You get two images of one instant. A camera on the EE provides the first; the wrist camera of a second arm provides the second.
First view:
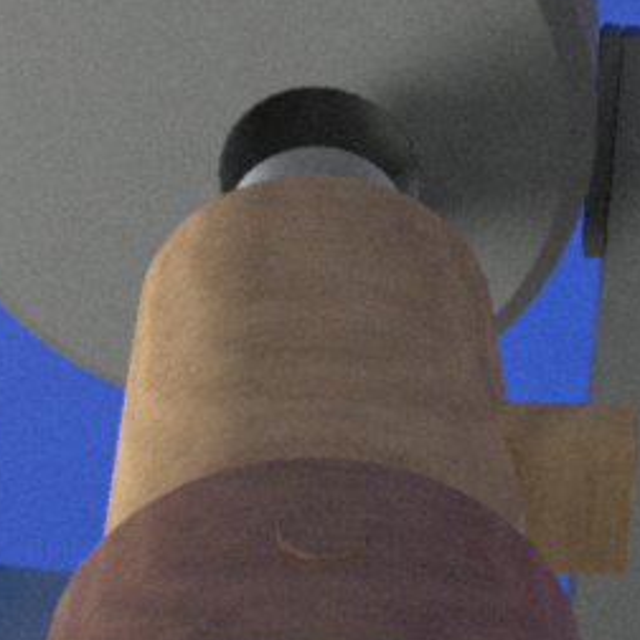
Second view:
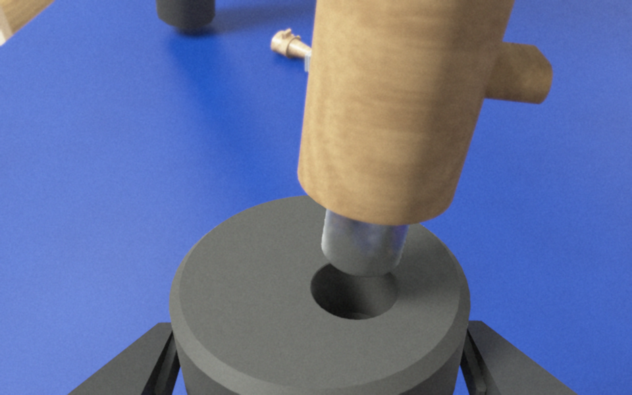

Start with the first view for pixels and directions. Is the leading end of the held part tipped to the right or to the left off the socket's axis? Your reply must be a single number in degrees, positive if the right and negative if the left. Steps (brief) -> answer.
Leading end at (316, 225)
30 mm back along its center line: (315, 463)
If it were straight, that would be at (251, 454)
The difference has a component of 64.0 px to the right
At about 17.49 px/mm, that's 64.0 / 17.49 = 3.7 mm
Its rear end leans asin(3.7 / 30) = 7° that way, so its leading end points to the left
Answer: -7
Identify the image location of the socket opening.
(319, 179)
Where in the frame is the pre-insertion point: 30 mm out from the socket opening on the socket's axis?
(259, 387)
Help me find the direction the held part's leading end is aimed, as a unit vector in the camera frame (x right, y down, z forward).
[0.00, -0.45, 0.89]
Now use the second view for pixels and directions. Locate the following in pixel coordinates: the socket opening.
(355, 286)
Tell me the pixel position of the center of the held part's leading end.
(360, 250)
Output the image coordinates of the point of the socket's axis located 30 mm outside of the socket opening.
(361, 124)
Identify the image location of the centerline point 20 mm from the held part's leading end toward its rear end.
(383, 141)
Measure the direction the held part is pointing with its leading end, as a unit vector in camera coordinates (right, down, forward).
[-0.11, 0.81, 0.58]
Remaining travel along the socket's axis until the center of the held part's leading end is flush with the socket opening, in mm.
7.6 mm
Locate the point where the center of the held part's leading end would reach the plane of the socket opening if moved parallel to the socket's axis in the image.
(359, 286)
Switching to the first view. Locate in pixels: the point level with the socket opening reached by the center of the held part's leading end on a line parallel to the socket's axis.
(329, 179)
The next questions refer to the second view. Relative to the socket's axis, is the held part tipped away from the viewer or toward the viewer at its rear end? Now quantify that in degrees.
0 degrees
